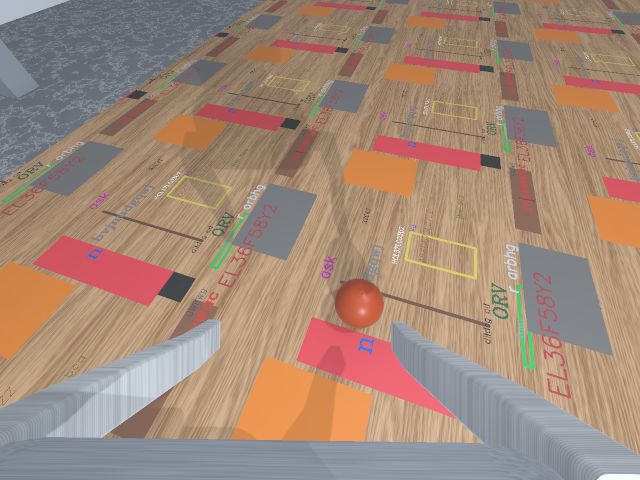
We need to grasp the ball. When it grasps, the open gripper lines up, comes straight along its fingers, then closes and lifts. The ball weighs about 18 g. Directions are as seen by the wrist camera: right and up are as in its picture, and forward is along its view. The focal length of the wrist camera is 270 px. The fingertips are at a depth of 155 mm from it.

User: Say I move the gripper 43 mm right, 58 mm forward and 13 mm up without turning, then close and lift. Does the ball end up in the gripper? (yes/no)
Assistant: yes

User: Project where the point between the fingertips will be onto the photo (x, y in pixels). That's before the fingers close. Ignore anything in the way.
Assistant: (364, 292)

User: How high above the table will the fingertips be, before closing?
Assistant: 27 mm
